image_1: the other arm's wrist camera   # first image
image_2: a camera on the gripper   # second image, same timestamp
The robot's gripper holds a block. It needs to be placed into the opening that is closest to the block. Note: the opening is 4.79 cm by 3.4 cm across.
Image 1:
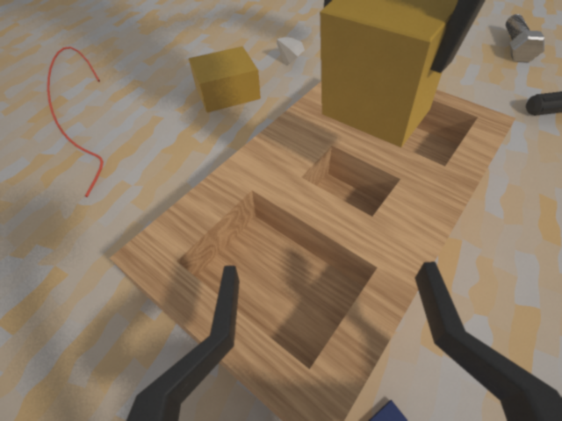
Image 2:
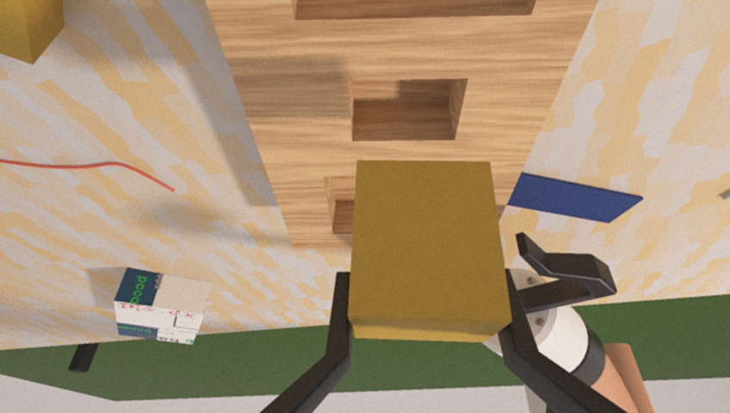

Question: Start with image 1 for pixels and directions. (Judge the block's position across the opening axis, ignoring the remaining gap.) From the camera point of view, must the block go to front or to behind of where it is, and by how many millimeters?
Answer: To front, 5.0 mm
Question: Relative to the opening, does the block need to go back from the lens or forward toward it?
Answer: Forward toward the lens, 5.0 mm.
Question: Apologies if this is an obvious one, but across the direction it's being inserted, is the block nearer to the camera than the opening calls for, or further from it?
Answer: further
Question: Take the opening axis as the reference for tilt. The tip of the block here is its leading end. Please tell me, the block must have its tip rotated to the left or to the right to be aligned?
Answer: To the left.
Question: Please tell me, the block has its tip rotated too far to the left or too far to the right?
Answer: Too far to the right.
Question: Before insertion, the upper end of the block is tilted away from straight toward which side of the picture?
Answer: Left
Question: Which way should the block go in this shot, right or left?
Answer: It should go left.
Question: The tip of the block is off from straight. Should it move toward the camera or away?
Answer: toward
